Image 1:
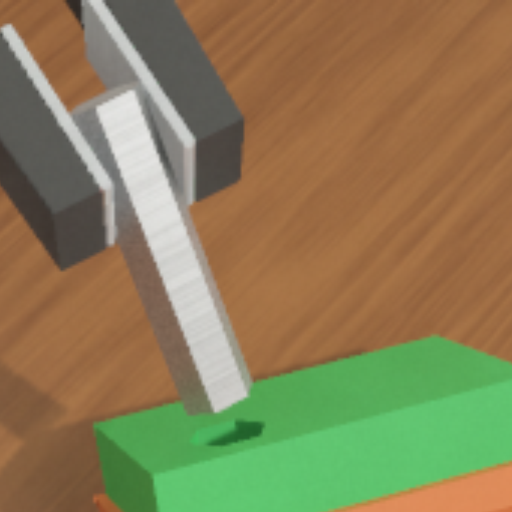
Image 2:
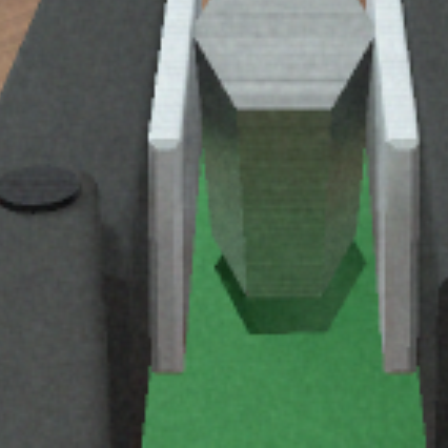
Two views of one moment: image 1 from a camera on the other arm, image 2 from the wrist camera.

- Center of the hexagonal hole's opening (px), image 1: (227,432)
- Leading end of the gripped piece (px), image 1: (219,398)
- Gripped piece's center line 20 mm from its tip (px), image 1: (176,285)
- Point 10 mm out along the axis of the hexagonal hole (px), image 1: (219,374)
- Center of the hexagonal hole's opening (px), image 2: (289,265)
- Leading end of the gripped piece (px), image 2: (283,234)
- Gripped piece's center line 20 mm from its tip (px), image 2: (283,164)
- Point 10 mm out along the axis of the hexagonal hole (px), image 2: (264,233)
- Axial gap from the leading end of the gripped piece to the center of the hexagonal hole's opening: 6 mm
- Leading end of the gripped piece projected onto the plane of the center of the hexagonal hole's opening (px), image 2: (299,254)
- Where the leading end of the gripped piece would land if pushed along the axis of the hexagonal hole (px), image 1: (224,435)
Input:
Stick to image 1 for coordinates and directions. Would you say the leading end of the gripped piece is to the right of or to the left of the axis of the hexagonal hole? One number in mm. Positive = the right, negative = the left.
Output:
-1
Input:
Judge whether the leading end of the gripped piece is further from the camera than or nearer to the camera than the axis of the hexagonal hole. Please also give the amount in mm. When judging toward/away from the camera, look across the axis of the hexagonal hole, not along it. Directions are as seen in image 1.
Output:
1 mm nearer
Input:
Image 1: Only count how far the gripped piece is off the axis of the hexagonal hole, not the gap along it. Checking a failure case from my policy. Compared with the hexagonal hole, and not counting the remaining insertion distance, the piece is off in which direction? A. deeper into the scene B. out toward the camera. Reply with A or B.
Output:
B
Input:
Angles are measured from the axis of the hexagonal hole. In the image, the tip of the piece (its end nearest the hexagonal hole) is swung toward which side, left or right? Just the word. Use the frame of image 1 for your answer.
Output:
right
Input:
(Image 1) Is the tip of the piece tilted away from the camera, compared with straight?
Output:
Yes
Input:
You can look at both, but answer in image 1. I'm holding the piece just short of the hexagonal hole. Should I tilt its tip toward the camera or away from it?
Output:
Toward the camera.
